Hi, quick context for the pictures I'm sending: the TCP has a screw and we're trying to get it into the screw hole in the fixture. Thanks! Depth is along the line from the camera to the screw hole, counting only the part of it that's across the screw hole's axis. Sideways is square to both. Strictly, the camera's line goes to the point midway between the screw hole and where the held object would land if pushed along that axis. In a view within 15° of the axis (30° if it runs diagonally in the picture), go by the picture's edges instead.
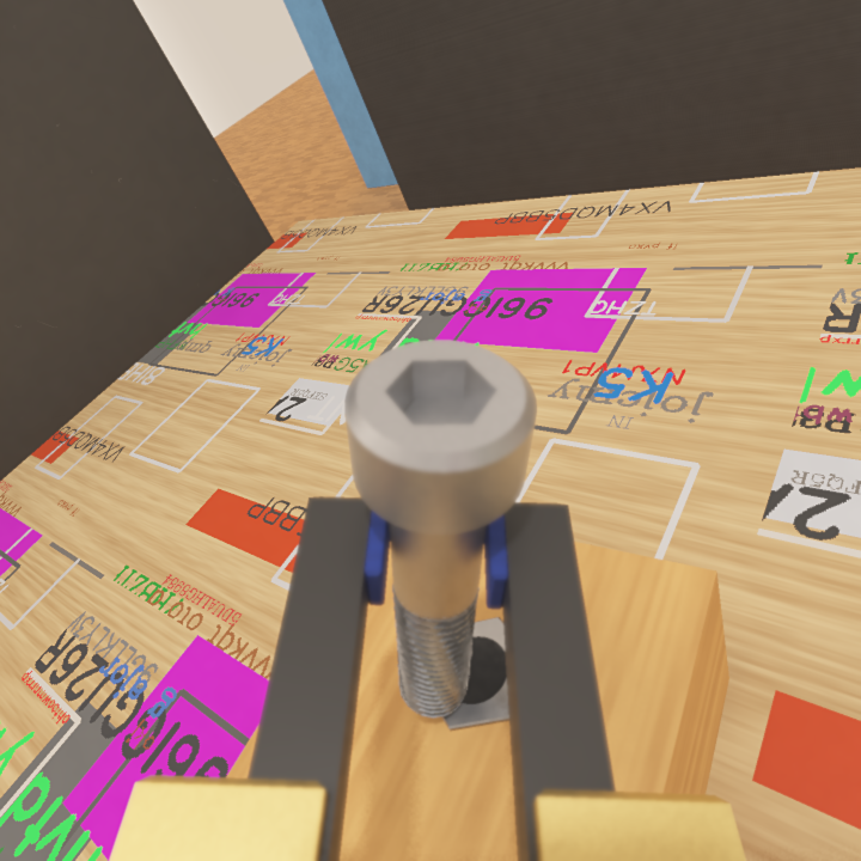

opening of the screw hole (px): [474, 669]
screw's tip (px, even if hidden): [433, 684]
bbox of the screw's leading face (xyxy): [402, 654, 464, 716]
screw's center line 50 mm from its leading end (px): [436, 565]
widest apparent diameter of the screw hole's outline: 71 px
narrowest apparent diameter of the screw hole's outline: 63 px
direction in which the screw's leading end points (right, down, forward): [-0.01, 0.71, 0.71]
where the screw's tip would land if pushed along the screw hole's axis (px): [437, 689]
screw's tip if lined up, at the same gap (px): [471, 663]
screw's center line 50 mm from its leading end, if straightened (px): [335, 565]
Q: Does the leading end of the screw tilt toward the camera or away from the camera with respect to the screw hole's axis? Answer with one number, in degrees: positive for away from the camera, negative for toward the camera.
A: 15
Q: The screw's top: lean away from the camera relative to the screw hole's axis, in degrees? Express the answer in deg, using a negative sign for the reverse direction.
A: -15
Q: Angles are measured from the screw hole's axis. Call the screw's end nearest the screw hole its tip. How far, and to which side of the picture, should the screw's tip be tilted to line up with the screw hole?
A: 16° to the right
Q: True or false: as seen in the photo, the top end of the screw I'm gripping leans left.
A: False
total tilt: 22 degrees
